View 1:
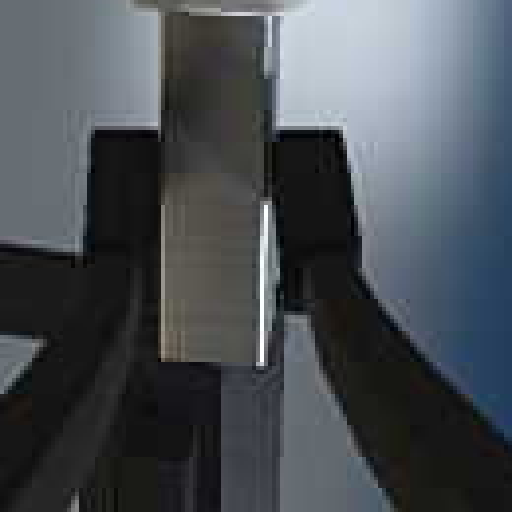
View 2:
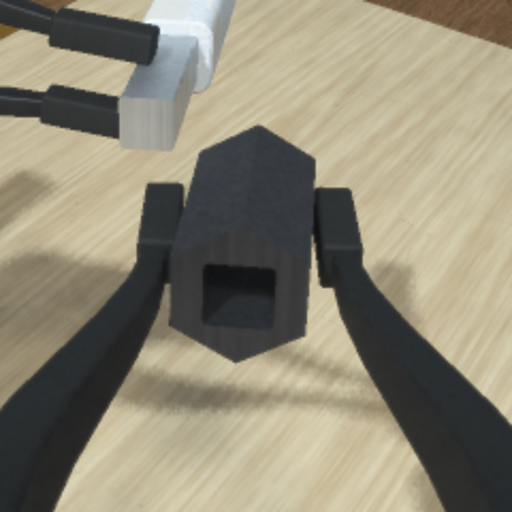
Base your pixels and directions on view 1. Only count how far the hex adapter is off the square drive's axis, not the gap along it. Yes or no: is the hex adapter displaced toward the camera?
No
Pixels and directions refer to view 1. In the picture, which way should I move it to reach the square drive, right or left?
right
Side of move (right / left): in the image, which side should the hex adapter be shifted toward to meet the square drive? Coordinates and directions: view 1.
Right
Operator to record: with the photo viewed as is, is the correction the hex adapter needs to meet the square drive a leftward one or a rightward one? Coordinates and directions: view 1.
Rightward
